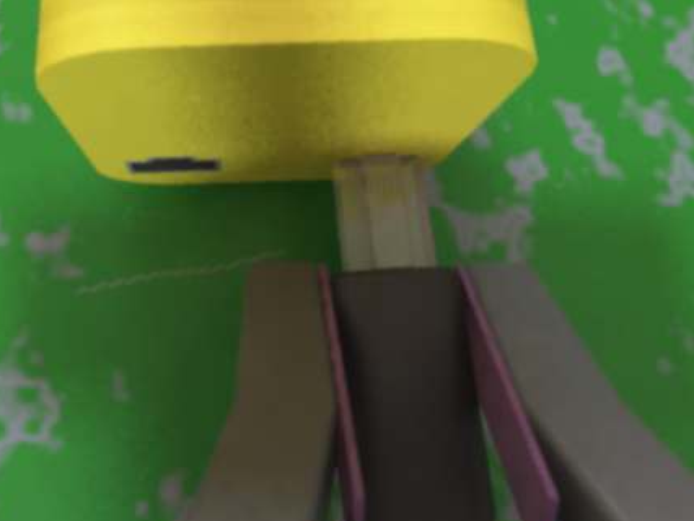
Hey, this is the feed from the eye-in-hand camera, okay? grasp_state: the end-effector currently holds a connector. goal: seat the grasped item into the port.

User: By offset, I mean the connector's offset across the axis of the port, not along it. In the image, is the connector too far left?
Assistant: No

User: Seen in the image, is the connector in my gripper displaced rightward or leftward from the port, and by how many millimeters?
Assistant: Rightward, 29 mm
